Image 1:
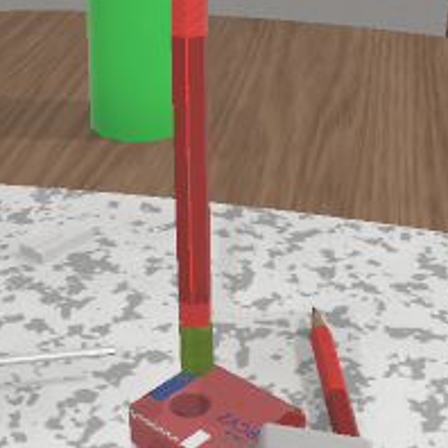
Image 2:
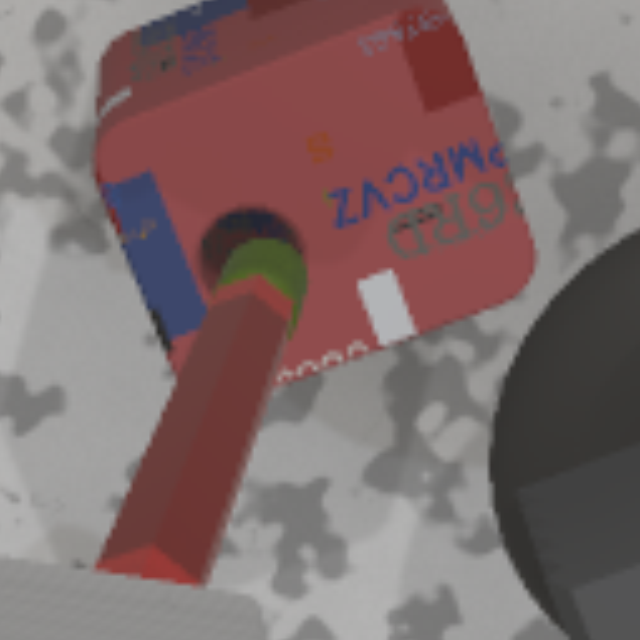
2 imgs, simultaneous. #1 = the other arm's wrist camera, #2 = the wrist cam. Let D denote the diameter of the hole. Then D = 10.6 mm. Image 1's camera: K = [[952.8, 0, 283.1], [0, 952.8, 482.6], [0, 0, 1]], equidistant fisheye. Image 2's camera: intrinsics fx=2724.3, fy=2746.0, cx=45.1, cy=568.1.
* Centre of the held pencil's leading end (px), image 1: [197, 370]
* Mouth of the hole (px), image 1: [189, 403]
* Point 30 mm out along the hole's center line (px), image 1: [188, 306]
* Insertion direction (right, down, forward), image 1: [-0.06, 0.73, 0.68]
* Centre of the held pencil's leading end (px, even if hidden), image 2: [266, 277]
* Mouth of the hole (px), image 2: [250, 261]
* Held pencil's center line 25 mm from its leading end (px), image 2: [238, 351]
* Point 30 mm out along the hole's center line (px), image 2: [262, 359]
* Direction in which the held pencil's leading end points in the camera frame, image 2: [0.18, -0.36, 0.92]
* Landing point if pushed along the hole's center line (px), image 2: [261, 244]
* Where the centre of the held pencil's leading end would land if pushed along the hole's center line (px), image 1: [197, 403]
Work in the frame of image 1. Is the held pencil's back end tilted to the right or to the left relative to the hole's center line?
Left
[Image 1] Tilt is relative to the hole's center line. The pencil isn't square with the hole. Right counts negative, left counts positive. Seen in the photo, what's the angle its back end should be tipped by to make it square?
-2°
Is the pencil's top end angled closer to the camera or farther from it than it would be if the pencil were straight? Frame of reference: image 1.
It's angled farther from the camera.
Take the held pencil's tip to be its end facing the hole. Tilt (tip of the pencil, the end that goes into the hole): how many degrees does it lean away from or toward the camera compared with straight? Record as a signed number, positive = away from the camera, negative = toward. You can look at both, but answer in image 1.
-8°
